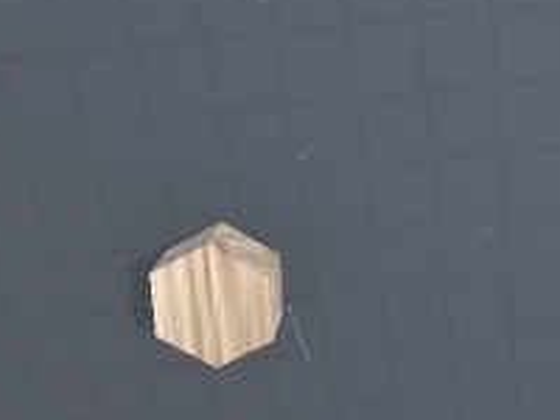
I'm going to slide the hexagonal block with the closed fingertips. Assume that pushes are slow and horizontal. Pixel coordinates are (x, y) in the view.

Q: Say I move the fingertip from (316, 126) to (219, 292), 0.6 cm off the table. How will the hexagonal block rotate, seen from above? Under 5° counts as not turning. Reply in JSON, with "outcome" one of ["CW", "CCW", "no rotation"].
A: {"outcome": "no rotation"}
